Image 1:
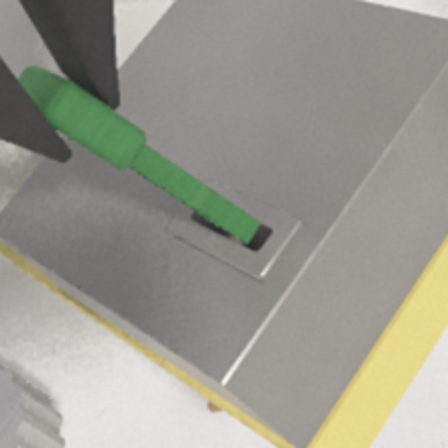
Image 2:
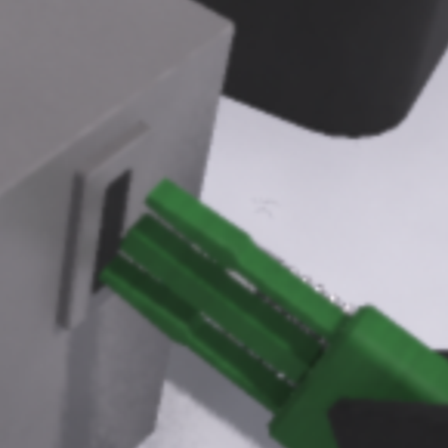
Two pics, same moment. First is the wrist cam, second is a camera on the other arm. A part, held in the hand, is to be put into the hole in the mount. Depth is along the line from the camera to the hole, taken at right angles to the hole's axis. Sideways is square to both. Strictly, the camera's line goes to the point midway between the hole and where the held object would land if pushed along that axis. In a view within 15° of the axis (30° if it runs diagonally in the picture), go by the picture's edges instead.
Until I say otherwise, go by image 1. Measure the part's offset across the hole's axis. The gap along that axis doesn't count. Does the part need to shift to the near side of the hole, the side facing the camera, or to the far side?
far
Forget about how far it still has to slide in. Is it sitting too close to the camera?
Yes
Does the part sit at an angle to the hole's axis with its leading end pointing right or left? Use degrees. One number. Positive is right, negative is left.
11
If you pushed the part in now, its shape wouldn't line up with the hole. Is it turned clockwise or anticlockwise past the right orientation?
It's turned clockwise past it.
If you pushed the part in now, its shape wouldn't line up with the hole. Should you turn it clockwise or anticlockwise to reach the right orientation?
Turn it anticlockwise.
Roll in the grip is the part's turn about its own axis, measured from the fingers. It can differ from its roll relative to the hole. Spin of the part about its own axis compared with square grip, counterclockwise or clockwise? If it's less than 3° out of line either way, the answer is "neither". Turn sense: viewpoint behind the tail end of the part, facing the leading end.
neither
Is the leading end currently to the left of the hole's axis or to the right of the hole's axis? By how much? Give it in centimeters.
Right, 0.1 cm
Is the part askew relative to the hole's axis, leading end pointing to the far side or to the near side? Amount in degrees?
Near side, 12°
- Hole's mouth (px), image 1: (230, 224)
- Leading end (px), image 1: (232, 220)
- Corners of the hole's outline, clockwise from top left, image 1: (205, 196), (274, 229), (257, 253), (188, 218)
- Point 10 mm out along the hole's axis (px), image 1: (203, 195)
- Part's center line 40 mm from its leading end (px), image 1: (61, 105)
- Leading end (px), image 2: (131, 229)
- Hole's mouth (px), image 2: (110, 233)
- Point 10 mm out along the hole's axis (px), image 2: (171, 274)
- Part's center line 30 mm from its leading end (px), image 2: (324, 376)
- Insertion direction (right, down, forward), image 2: [-0.73, -0.46, 0.50]
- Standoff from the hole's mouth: 0.3 cm
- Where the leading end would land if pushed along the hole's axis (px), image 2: (113, 217)
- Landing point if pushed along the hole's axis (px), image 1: (240, 228)
